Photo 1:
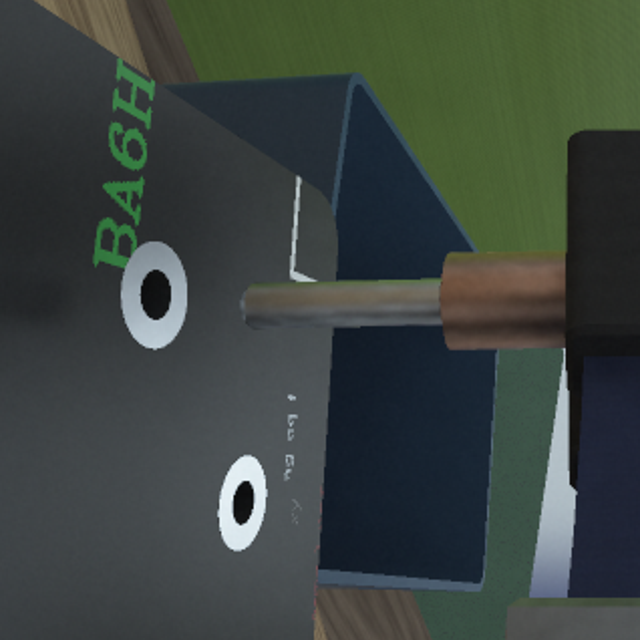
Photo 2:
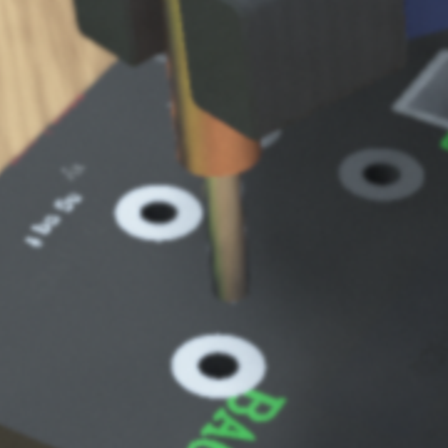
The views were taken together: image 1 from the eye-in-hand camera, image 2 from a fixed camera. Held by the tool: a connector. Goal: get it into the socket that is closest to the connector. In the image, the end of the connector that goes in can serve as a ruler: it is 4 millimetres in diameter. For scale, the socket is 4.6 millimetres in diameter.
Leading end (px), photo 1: (247, 306)
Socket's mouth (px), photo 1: (155, 294)
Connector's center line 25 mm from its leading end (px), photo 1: (530, 299)
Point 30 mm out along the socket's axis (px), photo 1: (479, 286)
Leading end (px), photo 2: (231, 294)
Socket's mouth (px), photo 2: (218, 366)
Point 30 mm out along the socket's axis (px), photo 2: (224, 137)
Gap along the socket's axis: 9.3 mm
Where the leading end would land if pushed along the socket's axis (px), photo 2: (229, 360)
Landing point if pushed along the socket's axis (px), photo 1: (149, 308)
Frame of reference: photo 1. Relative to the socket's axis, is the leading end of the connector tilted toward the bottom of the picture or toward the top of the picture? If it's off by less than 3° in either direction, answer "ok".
ok
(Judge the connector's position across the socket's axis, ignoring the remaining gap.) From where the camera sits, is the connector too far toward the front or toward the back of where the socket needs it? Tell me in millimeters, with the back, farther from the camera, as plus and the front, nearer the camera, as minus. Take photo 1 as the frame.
-0.9 mm
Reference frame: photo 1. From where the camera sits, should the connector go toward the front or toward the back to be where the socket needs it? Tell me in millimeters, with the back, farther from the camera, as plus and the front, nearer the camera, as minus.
+0.9 mm
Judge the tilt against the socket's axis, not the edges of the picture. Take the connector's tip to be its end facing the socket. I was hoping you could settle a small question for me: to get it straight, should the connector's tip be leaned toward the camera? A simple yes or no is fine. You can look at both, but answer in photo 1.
No
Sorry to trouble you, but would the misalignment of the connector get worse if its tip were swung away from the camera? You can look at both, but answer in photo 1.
No
